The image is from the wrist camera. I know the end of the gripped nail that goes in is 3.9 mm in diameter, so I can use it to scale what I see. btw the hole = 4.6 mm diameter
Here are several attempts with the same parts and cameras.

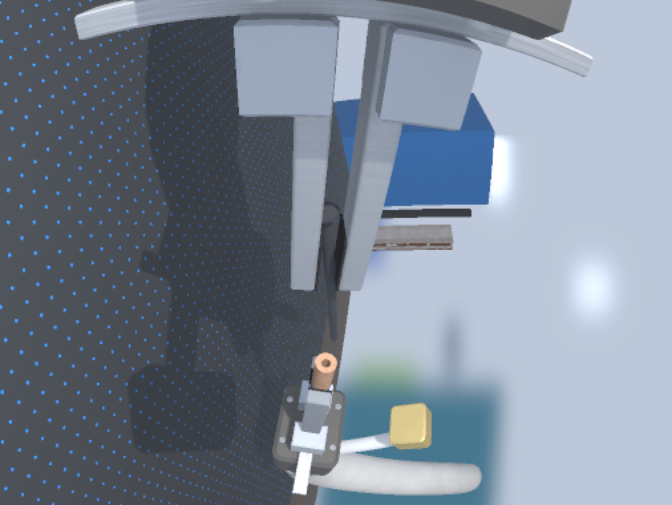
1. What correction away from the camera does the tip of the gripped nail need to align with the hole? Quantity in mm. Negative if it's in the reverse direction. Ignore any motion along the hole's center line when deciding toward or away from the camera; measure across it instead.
-0.6
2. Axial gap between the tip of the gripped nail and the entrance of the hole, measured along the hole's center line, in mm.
21.2 mm

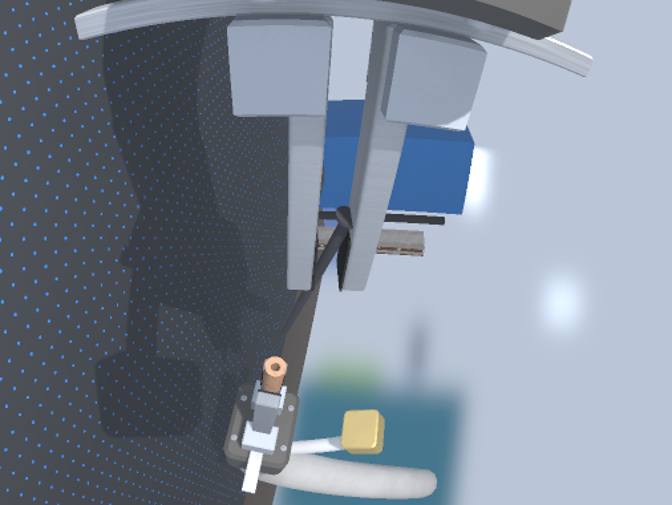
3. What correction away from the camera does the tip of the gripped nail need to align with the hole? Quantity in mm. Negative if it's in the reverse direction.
-3.1
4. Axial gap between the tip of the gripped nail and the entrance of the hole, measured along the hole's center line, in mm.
26.4 mm
